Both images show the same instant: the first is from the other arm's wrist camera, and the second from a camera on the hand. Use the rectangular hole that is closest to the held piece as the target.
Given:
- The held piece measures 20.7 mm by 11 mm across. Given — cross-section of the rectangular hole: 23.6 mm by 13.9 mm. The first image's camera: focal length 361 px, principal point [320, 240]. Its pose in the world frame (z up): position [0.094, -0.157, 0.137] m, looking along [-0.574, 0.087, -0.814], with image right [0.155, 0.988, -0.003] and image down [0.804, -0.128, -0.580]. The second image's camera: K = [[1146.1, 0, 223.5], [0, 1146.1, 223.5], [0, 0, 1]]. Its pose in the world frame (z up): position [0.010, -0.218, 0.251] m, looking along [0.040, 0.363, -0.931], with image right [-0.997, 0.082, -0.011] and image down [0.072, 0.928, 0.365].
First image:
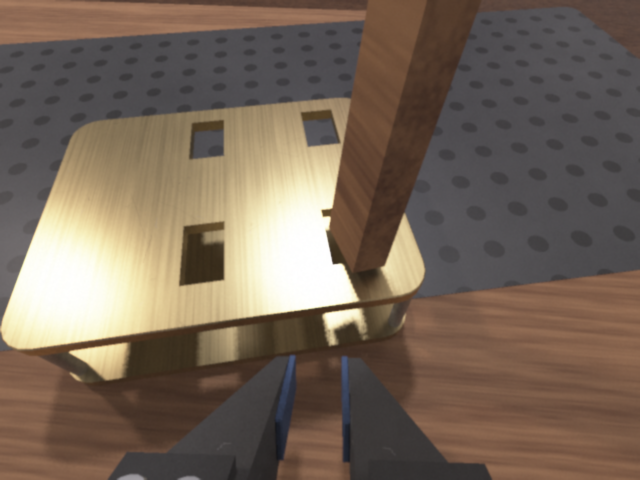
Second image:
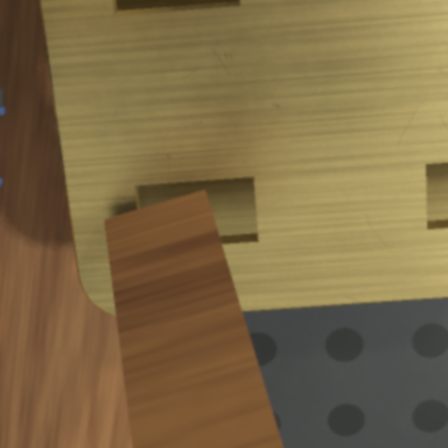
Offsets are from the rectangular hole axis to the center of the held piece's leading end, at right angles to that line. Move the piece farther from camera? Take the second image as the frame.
No
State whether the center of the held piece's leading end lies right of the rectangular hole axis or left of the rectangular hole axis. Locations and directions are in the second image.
Left
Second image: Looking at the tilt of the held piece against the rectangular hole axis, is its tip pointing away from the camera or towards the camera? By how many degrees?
Towards, 6.1 degrees
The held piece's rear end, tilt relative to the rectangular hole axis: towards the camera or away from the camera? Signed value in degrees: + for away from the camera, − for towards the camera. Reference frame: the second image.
6.1
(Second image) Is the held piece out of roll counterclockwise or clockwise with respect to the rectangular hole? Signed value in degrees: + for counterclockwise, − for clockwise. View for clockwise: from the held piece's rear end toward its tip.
10.1
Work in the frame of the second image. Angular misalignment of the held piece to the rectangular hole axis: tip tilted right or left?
Left
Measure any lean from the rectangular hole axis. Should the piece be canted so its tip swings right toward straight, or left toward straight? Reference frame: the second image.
Right
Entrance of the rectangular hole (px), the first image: [346, 233]
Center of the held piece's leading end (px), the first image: [355, 245]
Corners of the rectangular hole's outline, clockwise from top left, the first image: [320, 209], [358, 204], [374, 259], [332, 265]
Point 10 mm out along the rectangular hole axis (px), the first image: [347, 214]
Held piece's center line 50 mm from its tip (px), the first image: [395, 90]
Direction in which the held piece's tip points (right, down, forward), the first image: [-0.11, 0.71, 0.70]
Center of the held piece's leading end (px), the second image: [162, 227]
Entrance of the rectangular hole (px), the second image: [197, 213]
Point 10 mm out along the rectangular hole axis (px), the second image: [195, 232]
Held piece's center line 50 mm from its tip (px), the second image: [194, 377]
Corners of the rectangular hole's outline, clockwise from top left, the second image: [134, 185], [253, 176], [258, 241], [142, 250]
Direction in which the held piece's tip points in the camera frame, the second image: [-0.15, -0.48, 0.87]
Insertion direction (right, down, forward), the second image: [0.01, -0.36, 0.93]
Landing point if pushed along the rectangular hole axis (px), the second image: [163, 223]
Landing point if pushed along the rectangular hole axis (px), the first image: [354, 249]
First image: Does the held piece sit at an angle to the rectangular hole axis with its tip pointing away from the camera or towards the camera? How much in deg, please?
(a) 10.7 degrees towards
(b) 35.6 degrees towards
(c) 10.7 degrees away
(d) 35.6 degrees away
a
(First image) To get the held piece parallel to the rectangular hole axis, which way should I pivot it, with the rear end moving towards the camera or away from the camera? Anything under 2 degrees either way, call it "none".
Towards
